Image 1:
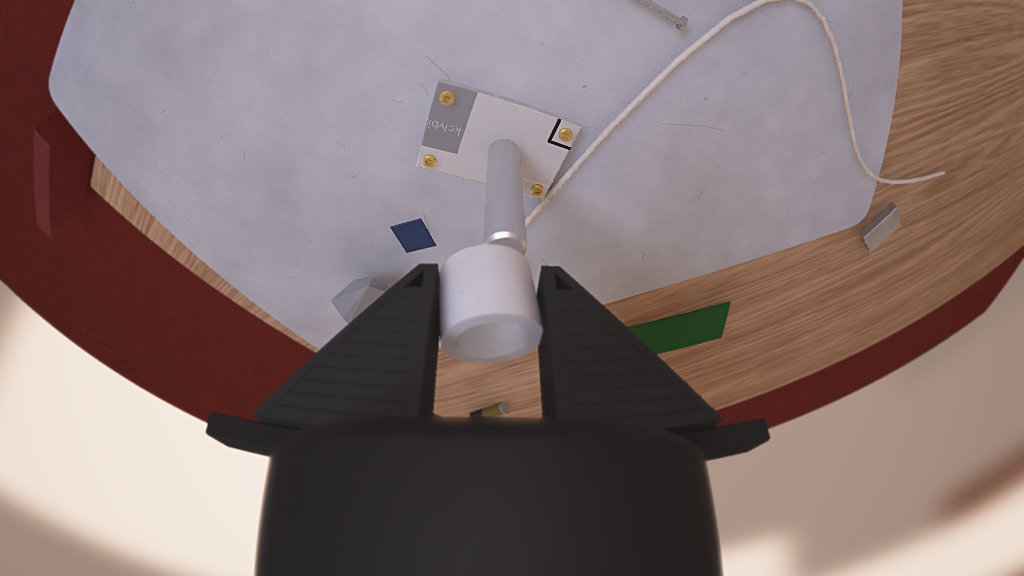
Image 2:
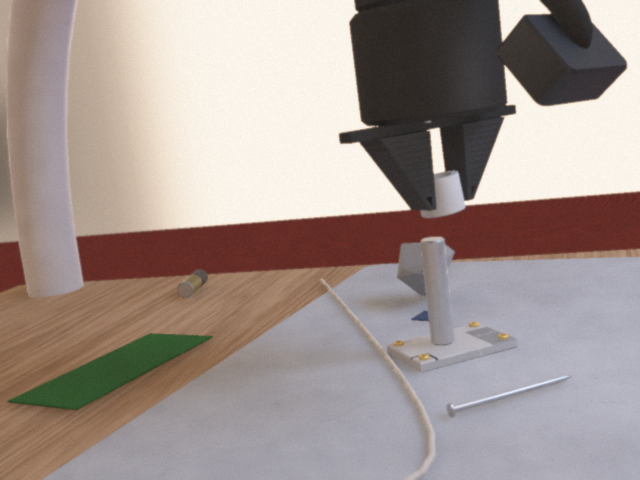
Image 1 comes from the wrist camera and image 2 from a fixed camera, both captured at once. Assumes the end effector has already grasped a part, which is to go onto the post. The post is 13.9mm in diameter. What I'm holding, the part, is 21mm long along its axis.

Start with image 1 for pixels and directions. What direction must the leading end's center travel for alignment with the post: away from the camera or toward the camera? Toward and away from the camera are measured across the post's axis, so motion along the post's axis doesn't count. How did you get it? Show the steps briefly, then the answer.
Image 1: leading end at x=485, y=275, post at x=505, y=250
Image 2: leading end at x=443, y=211, post at x=432, y=238
Let g be the gap along the axis, d the offset away from image 1's camera, and s the offset to the right in image 1
s ≈ -5.8 mm
In image 1 it looks 6.6 mm out along the axis: 0.71 g + 0.71 d + 0.03 s = 6.6
In image 2 it looks 14.9 mm out along the axis: 0.98 g + 0.13 d - 0.14 s = 14.9
Solving: g = 15.1 mm, d = -5.6 mm
Answer: Away

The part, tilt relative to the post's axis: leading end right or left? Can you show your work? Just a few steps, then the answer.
Leading end at x=485, y=275
20 mm back along its center line: x=492, y=339
If it were straight, that would be at x=483, y=337
The difference has a component of 8.7 px right
At about 4.14 px/mm, that's 8.7 / 4.14 = 2.1 mm
Its tail end leans asin(2.1 / 20) = 6° that way, so its leading end points left
Answer: Left

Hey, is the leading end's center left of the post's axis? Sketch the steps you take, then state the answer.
Leading end at x=485, y=275, post at x=505, y=250
Gap along the axis ≈ 15.1 mm
Pushed straight on, it lands at x=486, y=237
Its miss has a component of 19.0 px left
Scale that way ≈ 3.26 px/mm
Offset = 19.0 / 3.26 = 5.8 mm
Answer: Yes
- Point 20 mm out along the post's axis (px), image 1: x=506, y=301
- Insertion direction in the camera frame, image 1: [-0.02, -0.77, 0.63]
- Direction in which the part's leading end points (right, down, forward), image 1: [-0.13, -0.80, 0.59]
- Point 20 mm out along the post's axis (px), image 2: x=428, y=204
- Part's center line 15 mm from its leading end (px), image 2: x=437, y=186
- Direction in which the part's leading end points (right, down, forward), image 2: [0.24, 0.95, 0.20]
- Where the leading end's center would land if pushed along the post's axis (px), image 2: x=446, y=237
